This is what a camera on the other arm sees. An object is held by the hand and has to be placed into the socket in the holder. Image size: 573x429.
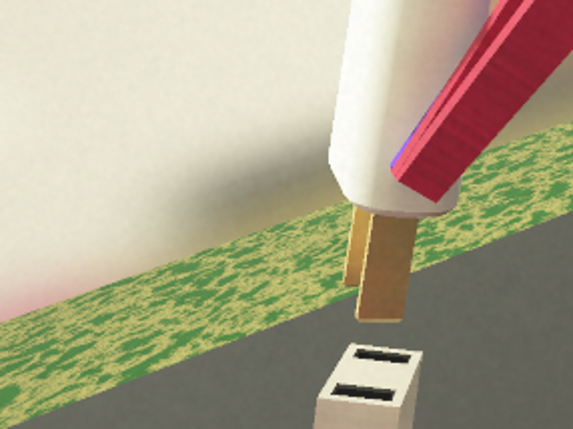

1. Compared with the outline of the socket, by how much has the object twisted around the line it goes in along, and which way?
Anticlockwise, 22°.
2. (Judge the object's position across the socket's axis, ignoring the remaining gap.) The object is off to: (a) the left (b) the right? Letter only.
a
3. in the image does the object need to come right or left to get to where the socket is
right
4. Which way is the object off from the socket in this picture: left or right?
left
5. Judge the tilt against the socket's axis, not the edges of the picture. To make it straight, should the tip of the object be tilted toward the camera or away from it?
The tip should be tilted 2° toward the camera.
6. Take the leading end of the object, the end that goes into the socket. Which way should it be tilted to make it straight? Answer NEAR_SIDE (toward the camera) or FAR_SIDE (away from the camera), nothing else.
NEAR_SIDE
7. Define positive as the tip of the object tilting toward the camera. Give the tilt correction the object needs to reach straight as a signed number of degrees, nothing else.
2
